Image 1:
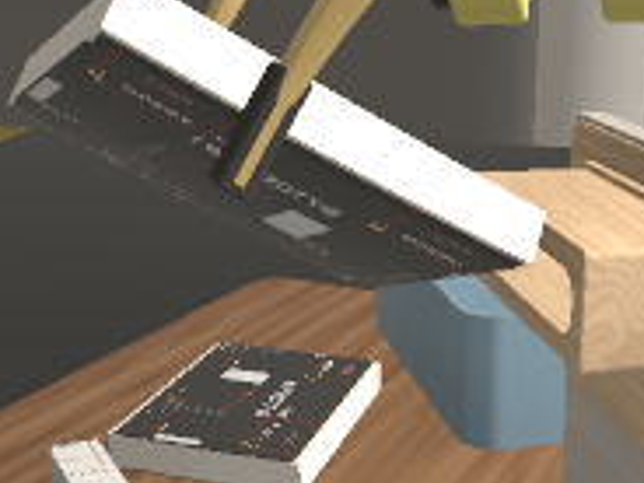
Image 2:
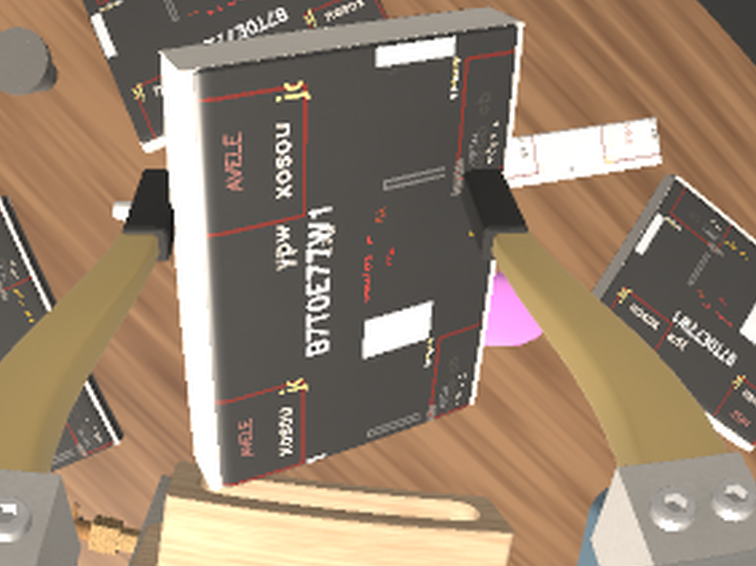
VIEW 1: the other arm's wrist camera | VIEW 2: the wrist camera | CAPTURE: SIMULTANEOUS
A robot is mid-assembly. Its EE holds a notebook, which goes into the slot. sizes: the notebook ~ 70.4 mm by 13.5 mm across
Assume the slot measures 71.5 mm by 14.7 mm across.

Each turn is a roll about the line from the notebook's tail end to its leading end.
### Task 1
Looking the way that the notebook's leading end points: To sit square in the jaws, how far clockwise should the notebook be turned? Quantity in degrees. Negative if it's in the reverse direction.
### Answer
24.1

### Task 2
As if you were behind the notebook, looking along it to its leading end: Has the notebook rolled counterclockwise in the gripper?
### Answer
yes

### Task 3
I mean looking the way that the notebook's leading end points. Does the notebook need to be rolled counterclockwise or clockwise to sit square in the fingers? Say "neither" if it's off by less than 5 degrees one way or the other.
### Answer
clockwise

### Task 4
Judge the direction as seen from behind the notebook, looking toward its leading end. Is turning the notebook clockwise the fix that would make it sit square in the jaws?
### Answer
yes
